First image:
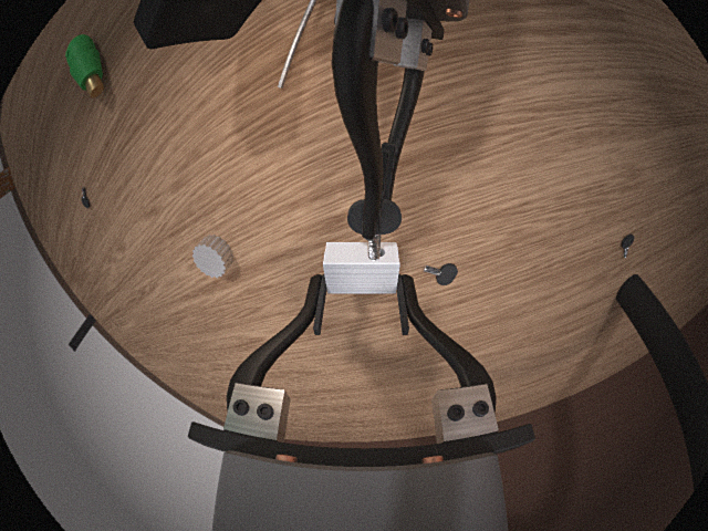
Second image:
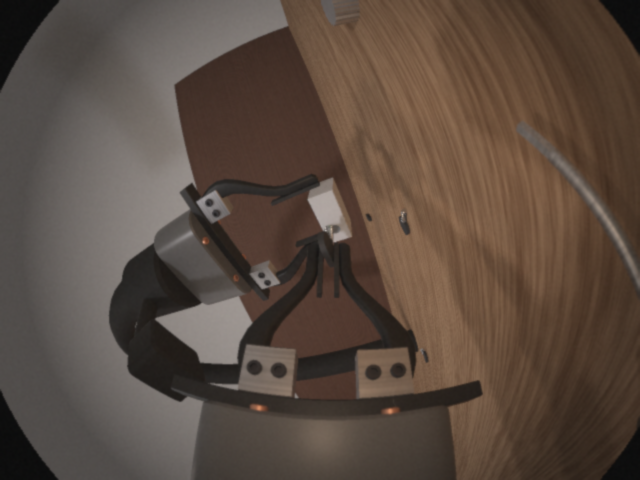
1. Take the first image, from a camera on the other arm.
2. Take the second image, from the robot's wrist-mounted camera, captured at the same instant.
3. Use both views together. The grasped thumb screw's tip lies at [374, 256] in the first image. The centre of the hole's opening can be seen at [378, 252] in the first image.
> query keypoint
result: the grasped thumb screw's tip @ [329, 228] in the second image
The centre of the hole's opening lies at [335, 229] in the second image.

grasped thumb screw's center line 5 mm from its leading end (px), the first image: [374, 247]
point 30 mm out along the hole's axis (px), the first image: [381, 185]
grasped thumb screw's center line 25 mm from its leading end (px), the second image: [327, 257]
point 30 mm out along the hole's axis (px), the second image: [335, 267]
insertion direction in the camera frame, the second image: [0.03, -0.60, 0.80]
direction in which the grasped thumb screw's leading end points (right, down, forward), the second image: [0.02, -0.58, 0.82]
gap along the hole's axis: 0.2 mm
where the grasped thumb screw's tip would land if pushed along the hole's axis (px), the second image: [329, 228]
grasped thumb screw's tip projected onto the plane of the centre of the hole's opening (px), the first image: [374, 257]
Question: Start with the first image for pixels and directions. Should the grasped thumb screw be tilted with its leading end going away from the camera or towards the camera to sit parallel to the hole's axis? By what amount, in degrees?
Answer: away, 1 degree
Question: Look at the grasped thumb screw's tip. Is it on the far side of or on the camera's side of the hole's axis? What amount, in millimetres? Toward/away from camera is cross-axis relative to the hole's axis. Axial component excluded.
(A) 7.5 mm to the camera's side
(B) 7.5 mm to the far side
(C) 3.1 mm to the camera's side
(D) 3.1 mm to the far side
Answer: C
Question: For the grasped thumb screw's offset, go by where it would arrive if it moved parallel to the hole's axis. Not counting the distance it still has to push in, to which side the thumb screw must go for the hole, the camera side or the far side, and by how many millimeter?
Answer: To the far side, 3.1 mm.
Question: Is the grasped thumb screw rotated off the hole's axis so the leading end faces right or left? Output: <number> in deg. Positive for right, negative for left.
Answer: 1
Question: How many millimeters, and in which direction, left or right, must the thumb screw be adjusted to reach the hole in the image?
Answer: 1.7 mm, right
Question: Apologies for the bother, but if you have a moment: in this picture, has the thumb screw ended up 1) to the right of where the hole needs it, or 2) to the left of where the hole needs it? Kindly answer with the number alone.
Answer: 2
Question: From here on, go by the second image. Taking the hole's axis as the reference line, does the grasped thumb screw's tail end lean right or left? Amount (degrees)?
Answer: 0 degrees
